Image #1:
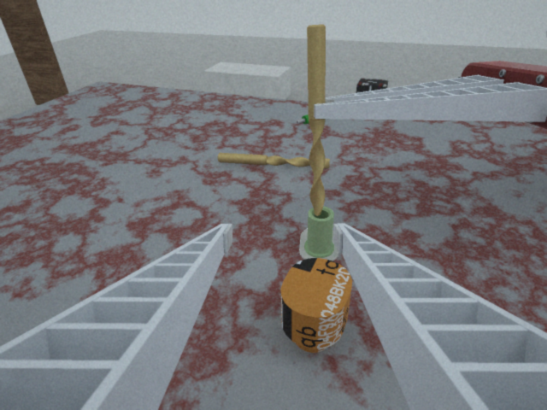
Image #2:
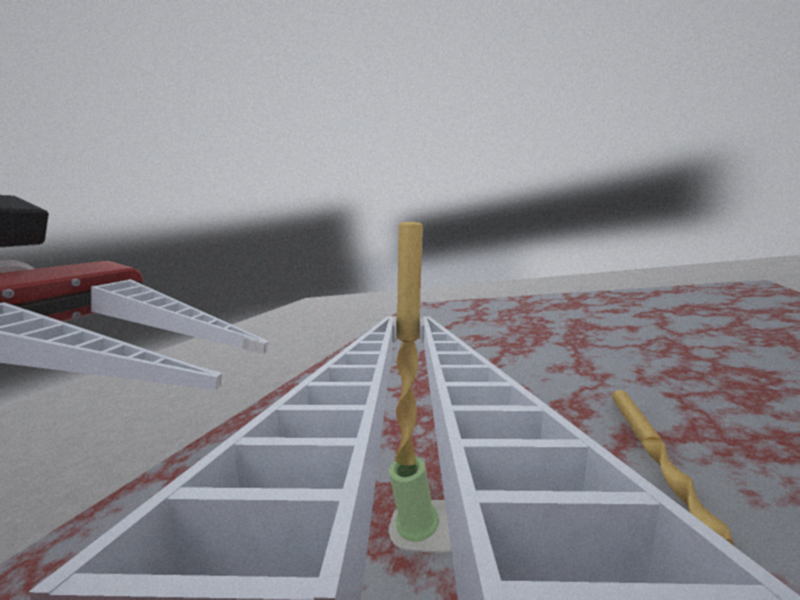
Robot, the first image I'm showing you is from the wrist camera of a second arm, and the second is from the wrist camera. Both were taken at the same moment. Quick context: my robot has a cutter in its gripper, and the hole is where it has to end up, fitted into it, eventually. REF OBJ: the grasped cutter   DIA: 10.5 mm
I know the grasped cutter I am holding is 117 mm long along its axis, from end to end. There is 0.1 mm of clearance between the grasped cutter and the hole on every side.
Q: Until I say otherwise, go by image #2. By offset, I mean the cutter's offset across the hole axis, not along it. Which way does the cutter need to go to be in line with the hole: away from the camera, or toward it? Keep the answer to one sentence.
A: It needs to go toward the camera.
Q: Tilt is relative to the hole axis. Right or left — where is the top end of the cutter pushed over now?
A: It is pushed over to the right.
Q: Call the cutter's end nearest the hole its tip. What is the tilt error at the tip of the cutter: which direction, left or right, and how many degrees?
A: Left, 11°
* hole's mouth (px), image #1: (321, 213)
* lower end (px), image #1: (317, 212)
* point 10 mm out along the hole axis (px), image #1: (321, 201)
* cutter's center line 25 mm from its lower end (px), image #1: (317, 178)
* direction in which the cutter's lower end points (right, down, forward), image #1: [0.05, 0.91, 0.41]
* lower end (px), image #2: (405, 461)
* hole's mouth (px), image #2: (406, 467)
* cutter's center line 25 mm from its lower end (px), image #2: (406, 416)
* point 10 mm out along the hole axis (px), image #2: (403, 449)
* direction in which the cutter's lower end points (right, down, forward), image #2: [-0.02, 0.98, 0.19]
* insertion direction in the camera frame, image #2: [0.17, 0.97, 0.20]
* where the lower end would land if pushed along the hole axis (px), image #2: (405, 463)
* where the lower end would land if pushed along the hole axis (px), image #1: (317, 213)
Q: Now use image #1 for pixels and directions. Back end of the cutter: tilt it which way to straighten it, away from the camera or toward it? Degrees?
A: Toward the camera, 11°
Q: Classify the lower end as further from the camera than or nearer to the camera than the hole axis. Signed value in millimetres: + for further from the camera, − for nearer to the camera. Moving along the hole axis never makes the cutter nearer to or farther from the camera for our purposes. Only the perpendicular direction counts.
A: -1
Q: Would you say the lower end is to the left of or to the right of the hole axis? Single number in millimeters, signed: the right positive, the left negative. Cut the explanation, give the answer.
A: -3
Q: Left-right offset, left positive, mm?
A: 3 mm
